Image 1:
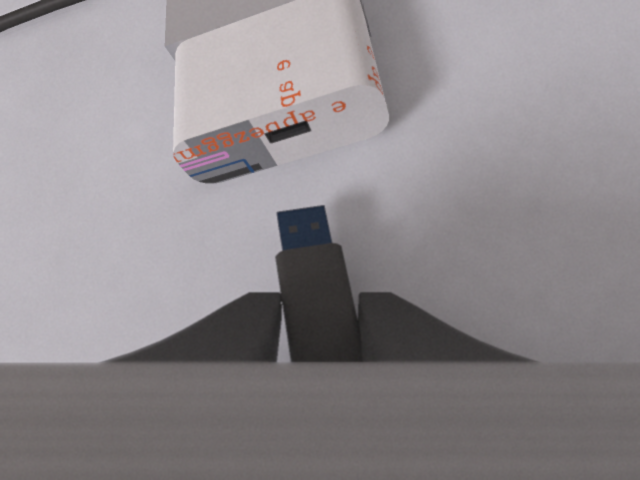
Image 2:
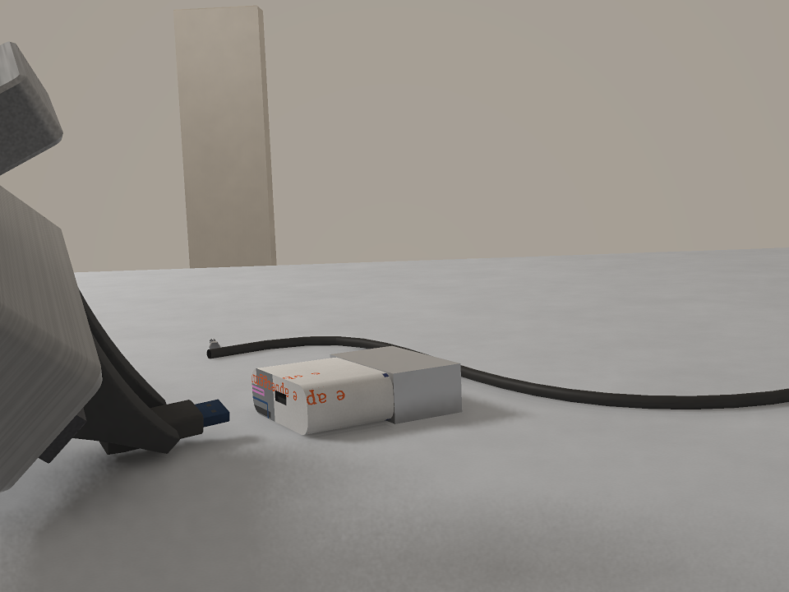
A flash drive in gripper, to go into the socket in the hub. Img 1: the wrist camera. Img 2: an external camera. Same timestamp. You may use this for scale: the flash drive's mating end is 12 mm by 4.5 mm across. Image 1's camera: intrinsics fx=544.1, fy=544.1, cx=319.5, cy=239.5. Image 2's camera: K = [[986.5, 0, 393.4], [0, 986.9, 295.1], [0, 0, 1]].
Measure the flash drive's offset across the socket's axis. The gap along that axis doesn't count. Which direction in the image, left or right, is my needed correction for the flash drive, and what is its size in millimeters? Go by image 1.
Left, 1 mm
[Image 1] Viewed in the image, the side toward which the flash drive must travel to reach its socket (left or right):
Left
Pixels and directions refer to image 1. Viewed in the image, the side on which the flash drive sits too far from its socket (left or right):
Right
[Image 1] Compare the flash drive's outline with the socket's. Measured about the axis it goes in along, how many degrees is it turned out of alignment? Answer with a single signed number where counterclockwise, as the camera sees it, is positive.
-17.4 degrees
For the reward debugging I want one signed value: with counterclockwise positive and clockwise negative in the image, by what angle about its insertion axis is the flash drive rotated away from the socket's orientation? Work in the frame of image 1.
-17.4°
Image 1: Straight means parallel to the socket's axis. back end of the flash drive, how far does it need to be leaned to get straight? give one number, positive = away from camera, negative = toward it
-2.5°
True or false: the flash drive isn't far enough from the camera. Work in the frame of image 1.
False
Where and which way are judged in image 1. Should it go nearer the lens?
Yes
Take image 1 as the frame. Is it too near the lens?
No
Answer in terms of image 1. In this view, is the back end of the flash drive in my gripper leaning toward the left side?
No
